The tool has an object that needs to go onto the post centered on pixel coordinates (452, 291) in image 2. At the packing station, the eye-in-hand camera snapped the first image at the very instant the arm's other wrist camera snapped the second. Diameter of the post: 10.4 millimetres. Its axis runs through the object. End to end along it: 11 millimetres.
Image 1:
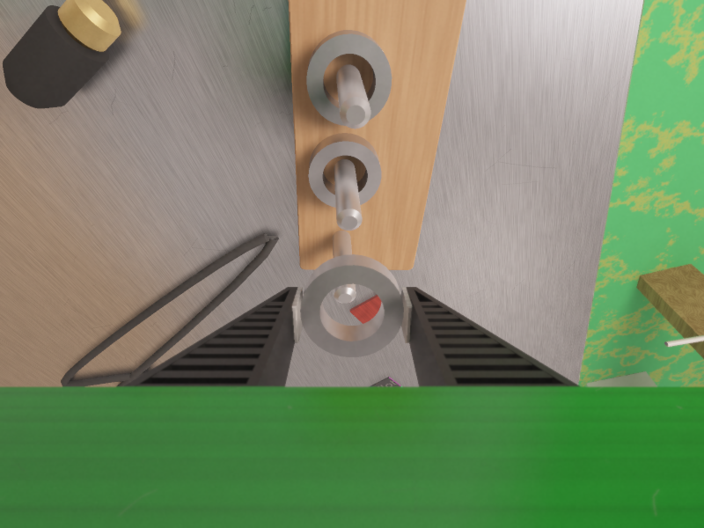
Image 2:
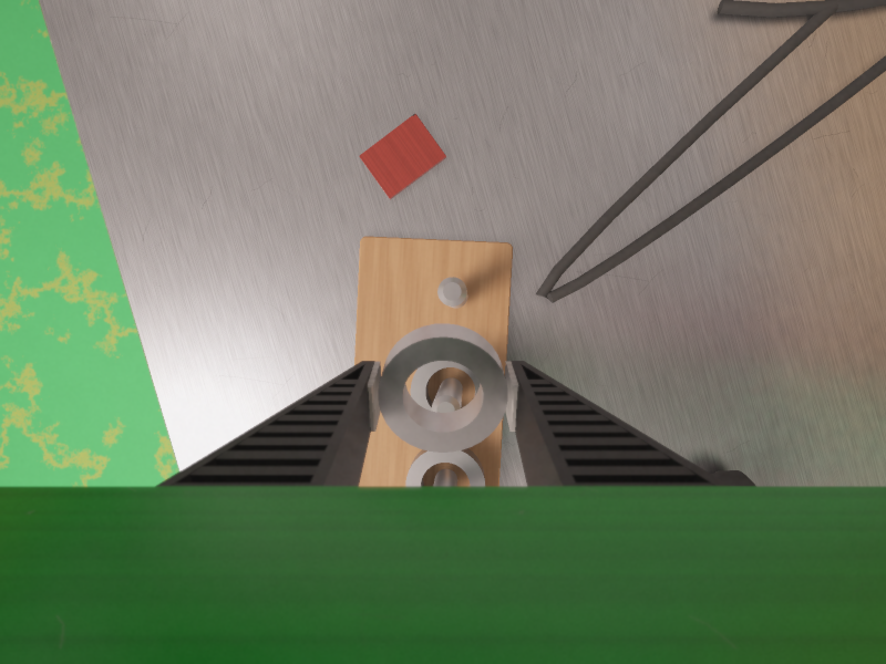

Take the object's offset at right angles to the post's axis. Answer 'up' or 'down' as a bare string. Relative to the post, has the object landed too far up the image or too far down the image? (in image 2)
down

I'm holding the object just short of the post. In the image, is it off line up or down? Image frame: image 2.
down

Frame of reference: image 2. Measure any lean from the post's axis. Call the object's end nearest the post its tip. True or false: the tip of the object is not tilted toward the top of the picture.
False

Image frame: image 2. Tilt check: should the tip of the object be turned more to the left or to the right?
right

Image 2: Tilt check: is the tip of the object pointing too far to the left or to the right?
left

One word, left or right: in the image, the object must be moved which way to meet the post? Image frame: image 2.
right

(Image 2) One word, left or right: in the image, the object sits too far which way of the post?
left
